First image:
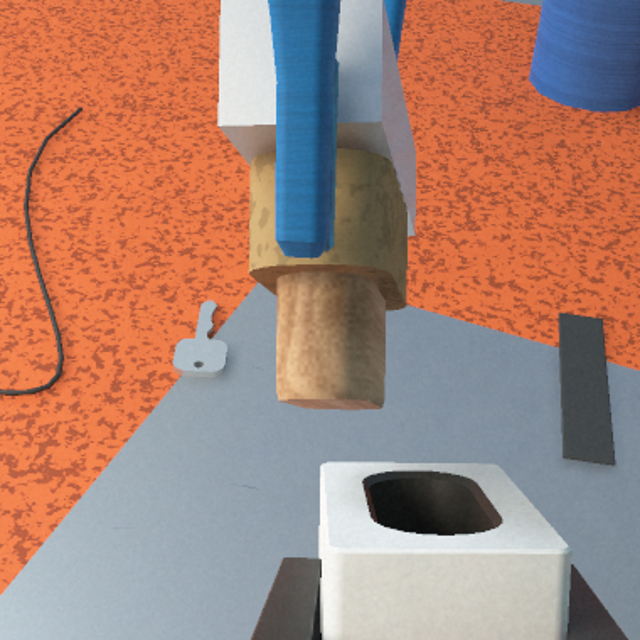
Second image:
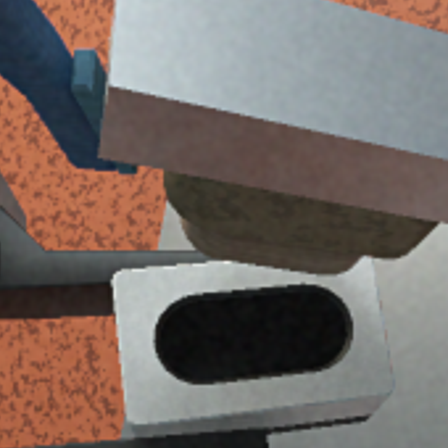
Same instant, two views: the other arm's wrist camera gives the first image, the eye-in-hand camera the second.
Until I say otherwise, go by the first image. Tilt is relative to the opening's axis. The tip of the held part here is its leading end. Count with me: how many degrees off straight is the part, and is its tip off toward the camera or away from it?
11.6 degrees, toward the camera.
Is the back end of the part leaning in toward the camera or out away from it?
away
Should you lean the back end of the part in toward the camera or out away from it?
toward
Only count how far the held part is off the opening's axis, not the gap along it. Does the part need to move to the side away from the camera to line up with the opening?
No
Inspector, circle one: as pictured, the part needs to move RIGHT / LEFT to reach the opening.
Right
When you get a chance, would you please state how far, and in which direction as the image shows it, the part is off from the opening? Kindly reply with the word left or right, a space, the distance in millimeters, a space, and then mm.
left 12.9 mm
